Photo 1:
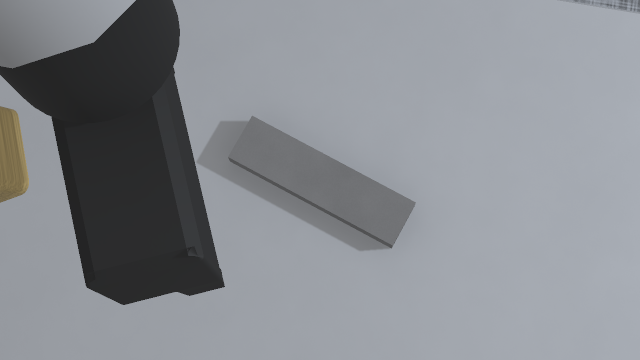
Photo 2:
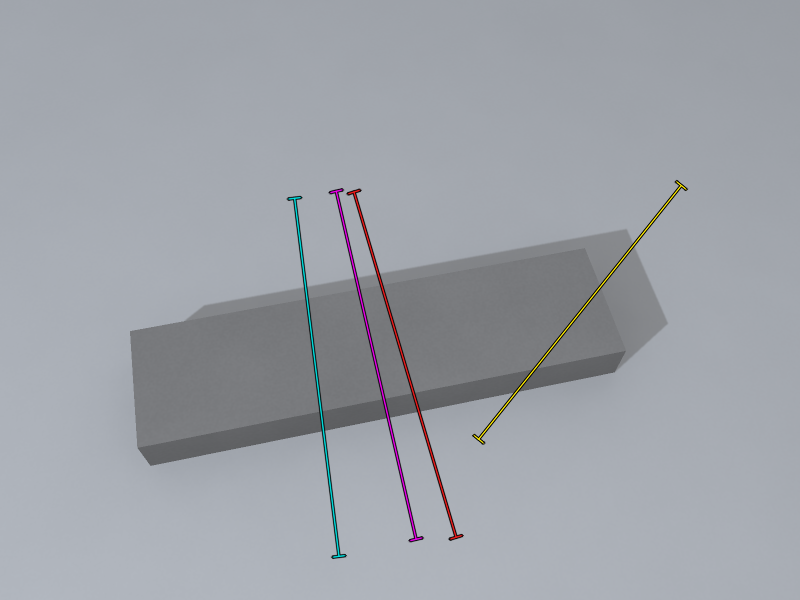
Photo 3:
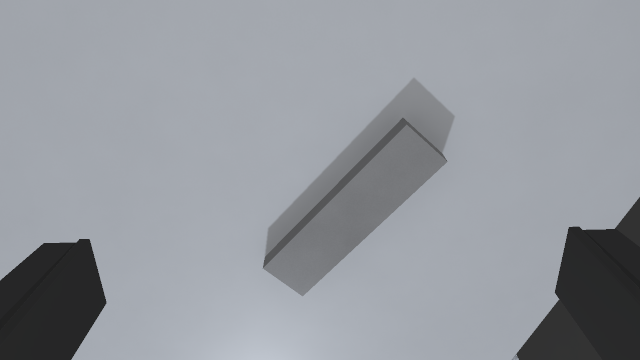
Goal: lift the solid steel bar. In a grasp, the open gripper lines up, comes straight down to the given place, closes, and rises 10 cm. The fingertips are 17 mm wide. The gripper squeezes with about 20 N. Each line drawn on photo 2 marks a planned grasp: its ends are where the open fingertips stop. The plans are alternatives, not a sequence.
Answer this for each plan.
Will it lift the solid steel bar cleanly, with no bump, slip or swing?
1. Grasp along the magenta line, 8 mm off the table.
Yes.
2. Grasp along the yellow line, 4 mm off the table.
No.
